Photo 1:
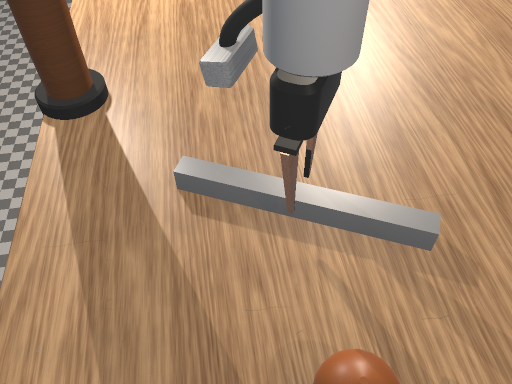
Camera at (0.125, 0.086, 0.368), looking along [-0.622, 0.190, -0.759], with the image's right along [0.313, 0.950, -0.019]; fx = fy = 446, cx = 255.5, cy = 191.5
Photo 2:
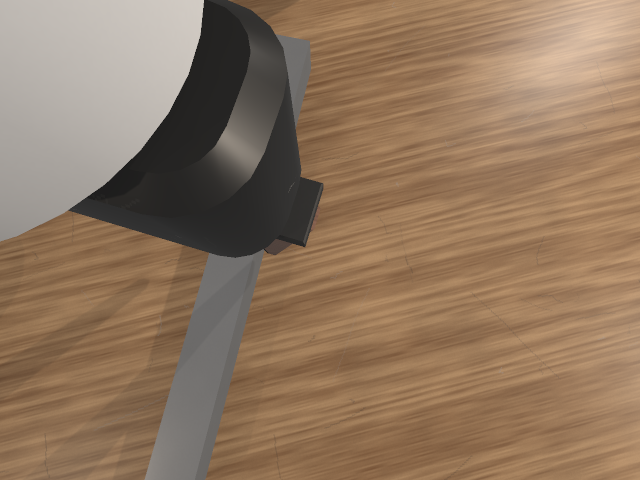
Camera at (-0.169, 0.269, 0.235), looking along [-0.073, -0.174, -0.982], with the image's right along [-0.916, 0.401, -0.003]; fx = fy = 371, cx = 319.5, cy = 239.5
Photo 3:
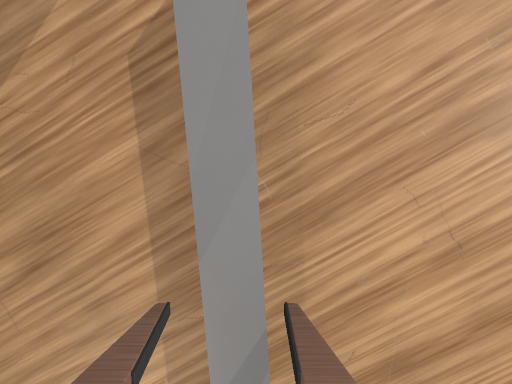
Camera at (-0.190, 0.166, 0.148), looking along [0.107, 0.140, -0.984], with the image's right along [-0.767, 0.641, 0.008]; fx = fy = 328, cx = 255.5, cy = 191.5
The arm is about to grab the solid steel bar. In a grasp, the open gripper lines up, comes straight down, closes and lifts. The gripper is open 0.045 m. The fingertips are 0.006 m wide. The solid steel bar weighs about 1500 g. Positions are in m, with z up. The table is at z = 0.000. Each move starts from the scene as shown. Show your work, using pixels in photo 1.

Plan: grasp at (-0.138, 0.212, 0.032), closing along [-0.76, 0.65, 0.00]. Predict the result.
Open fingertips: (293, 207) and (307, 175)
Their height above the table: 0.032 m
Way in: clear.
Between the pads: nothing. They close 0.004 m short of it.
Answer: The fingers miss it, and close on air.

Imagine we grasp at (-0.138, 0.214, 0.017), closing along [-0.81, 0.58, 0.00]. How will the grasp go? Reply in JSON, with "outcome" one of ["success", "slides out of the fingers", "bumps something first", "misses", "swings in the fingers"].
Open fingertips: (295, 217) and (306, 184)
Their height above the table: 0.017 m
Way in: clear.
The fingers overlap it by 0.011 m from their tips.
Width at the pads: 0.024 m
Once gripped, the pads press on it head-on.
Weight: about 1500 g
Center of mass: (299, 200), 0.001 m horizontally from the middle of where it's gripped
The pads can hold that.
Answer: {"outcome": "success"}

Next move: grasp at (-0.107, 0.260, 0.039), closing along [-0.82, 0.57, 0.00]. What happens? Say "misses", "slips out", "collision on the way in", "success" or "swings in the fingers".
Open fingertips: (355, 215) and (362, 180)
Their height above the table: 0.039 m
Way in: clear.
Between the pads: nothing. They close 0.011 m short of it.
Answer: misses

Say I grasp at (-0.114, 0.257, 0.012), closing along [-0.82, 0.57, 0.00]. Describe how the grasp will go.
Open fingertips: (346, 227) and (353, 193)
Their height above the table: 0.012 m
Way in: clear.
The fingers overlap it by 0.016 m from their tips.
Width at the pads: 0.024 m
Once gripped, the pads press on it head-on.
Weight: about 1500 g
Center of mass: (299, 200), 0.051 m horizontally from the middle of where it's gripped
That's more twist than the pads can resist.
Answer: It swings in the fingers, since they grip too far from its center of mass.

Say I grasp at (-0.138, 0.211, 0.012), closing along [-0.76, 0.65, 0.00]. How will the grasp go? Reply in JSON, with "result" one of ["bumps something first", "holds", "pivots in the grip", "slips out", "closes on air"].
Open fingertips: (290, 219) and (304, 187)
Their height above the table: 0.012 m
Way in: clear.
The fingers overlap it by 0.015 m from their tips.
Width at the pads: 0.024 m
Once gripped, the pads press on it head-on.
Weight: about 1500 g
Center of mass: (299, 200), 0.001 m horizontally from the middle of where it's gripped
The pads can hold that.
Answer: {"result": "holds"}
